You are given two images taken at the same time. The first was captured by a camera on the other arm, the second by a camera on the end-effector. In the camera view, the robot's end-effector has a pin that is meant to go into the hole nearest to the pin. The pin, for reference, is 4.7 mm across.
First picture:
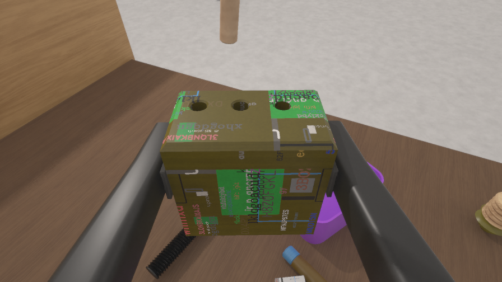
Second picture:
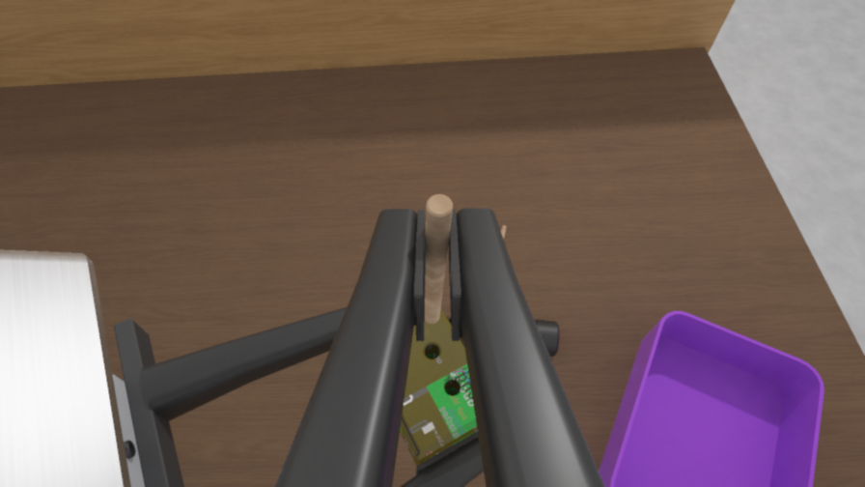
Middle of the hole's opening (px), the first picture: (240, 104)
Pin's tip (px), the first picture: (228, 40)
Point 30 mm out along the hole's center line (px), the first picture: (237, 1)
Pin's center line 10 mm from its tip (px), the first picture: (230, 0)
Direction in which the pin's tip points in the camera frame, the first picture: [-0.09, 0.73, 0.68]
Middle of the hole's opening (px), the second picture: (432, 351)
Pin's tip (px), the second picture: (431, 316)
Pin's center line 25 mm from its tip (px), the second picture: (434, 282)
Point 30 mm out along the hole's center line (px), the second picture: (430, 311)
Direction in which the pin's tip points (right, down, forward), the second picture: [-0.03, 0.46, 0.89]
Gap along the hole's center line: 0.0197 m
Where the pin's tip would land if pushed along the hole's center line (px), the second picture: (432, 341)
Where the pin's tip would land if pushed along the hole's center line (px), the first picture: (231, 102)
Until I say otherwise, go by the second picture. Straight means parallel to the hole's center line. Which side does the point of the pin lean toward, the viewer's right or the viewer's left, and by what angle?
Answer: The viewer's left, 2.0°
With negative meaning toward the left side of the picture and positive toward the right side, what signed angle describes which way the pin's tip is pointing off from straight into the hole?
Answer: -2.0°
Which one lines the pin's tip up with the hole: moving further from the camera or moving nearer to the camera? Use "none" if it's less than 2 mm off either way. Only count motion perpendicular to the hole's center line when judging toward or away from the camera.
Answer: Nearer
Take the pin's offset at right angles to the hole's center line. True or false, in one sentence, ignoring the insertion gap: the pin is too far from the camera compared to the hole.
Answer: True, it is too far from the camera.
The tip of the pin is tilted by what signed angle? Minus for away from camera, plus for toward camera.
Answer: -5.2°
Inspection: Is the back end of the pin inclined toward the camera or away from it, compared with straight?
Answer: The back end is inclined 5.2° toward the camera.
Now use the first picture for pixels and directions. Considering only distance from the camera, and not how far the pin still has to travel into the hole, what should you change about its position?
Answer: Move it closer to the camera
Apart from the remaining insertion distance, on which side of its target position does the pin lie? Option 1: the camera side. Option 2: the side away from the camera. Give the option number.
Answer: 2
